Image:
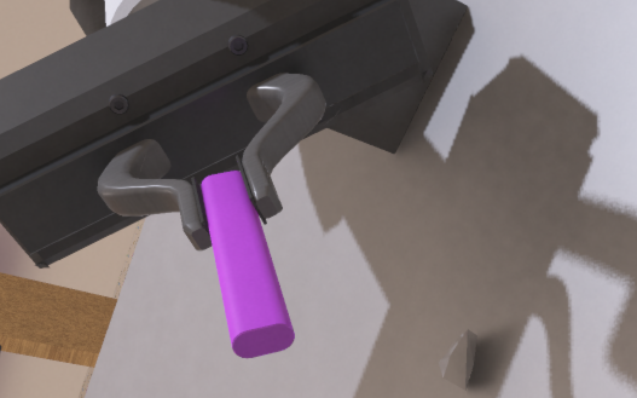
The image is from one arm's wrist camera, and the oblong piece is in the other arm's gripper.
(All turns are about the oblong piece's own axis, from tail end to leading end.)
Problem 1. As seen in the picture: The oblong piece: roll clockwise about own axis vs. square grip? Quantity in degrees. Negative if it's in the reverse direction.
16
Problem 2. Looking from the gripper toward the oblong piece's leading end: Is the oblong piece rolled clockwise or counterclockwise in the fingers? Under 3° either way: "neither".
Counterclockwise
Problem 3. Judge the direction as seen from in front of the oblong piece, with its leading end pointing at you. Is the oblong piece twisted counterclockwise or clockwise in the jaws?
Clockwise
